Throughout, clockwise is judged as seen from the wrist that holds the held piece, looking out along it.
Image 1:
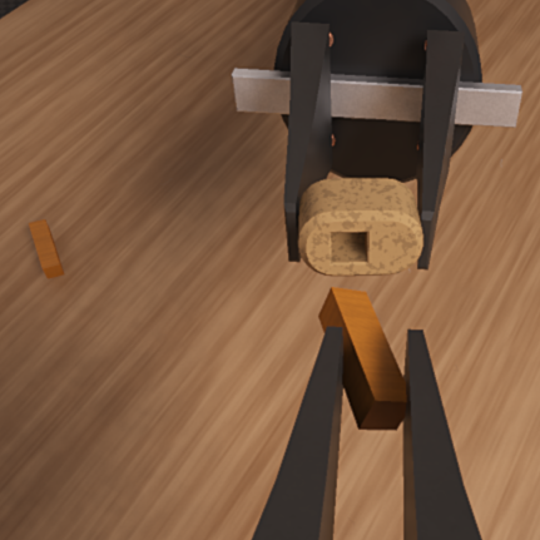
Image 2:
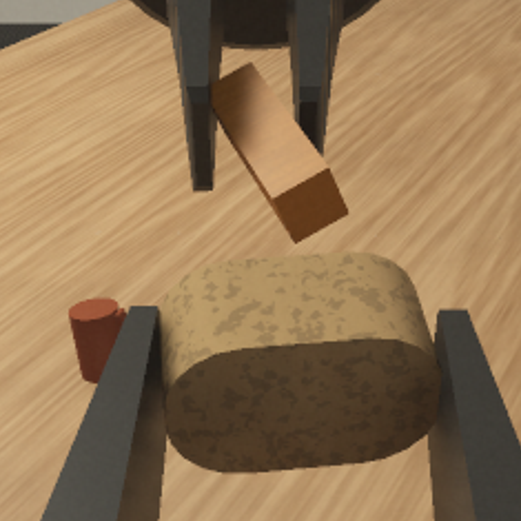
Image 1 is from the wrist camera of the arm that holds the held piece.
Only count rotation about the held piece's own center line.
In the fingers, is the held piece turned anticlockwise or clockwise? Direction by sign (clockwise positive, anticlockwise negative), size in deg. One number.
22.4
